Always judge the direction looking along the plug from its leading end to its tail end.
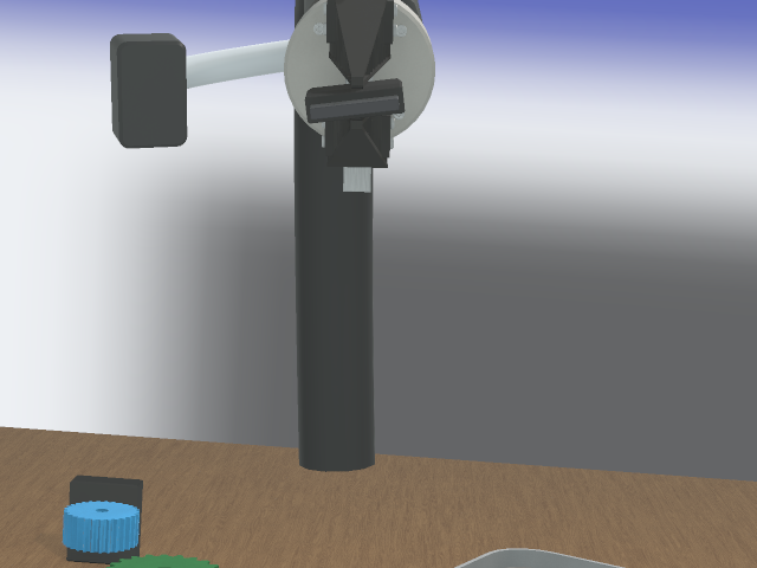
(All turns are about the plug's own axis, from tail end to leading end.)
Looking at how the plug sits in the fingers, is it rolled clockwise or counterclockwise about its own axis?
Counterclockwise
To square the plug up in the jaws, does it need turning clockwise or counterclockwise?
Clockwise
